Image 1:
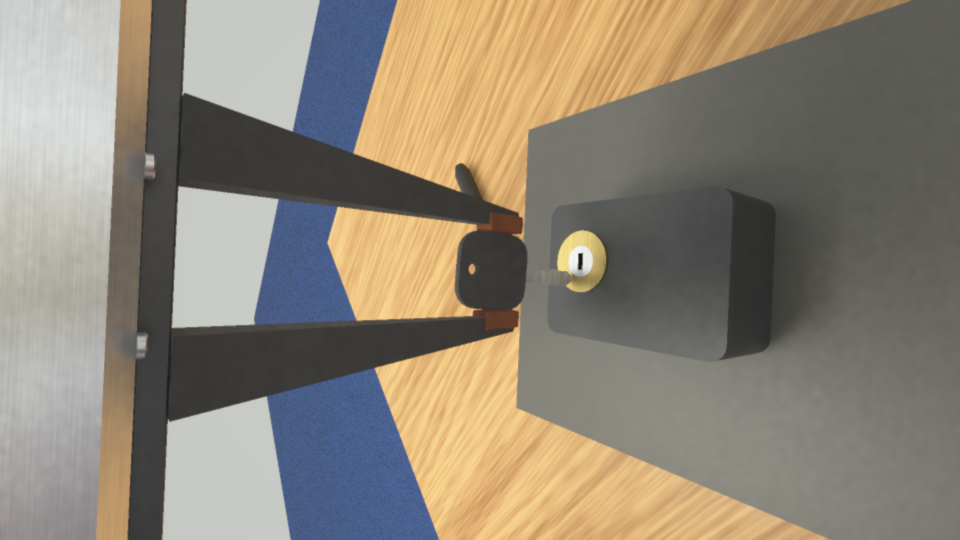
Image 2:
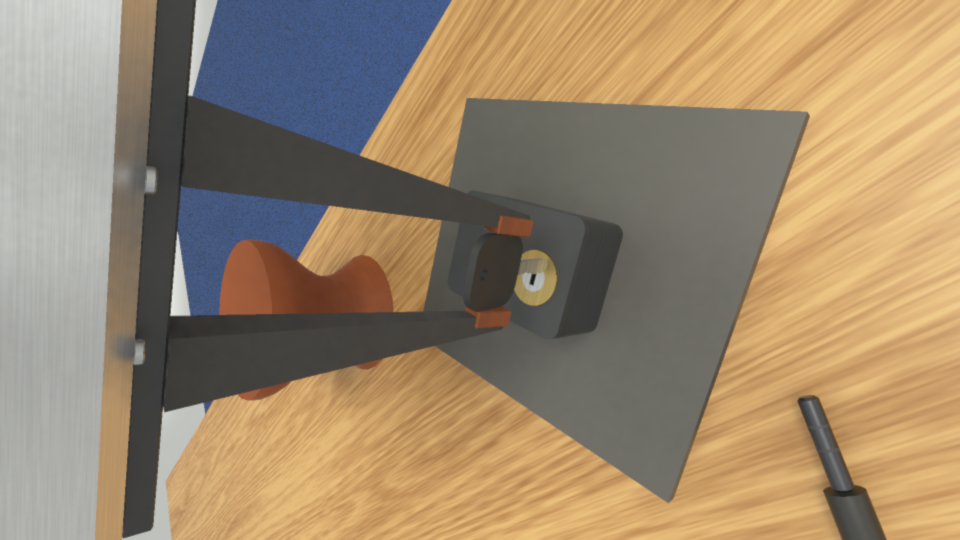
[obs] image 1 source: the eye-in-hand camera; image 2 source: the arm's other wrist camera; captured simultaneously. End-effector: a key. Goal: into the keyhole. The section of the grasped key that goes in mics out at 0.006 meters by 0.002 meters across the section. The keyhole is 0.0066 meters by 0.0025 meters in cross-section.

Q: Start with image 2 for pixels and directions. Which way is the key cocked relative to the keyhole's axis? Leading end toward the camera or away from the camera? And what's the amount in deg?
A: away, 7°
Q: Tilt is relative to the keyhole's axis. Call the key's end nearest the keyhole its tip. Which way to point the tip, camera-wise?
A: Toward the camera.
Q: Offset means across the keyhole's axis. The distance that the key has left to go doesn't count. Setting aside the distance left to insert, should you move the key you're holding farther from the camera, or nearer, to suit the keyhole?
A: Farther
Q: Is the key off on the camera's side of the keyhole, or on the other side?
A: the camera's side
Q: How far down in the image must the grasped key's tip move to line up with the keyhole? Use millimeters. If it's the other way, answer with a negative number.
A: 5.5
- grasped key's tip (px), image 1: (570, 278)
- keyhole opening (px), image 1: (580, 261)
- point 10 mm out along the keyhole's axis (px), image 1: (562, 260)
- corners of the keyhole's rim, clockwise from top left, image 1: (578, 252), (583, 252), (582, 269), (577, 269)
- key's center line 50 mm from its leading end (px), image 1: (457, 267)
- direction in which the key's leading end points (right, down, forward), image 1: [0.87, 0.09, 0.48]
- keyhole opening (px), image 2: (533, 277)
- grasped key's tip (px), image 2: (544, 265)
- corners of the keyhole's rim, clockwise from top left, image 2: (532, 269), (537, 271), (533, 285), (529, 284)
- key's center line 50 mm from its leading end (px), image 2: (470, 274)
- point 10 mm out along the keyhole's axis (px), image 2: (518, 277)
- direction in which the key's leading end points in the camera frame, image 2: [0.61, -0.07, 0.79]
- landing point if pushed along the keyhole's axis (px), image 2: (545, 265)
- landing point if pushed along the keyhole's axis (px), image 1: (571, 278)
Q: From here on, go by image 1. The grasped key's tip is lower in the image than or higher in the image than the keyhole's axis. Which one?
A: lower
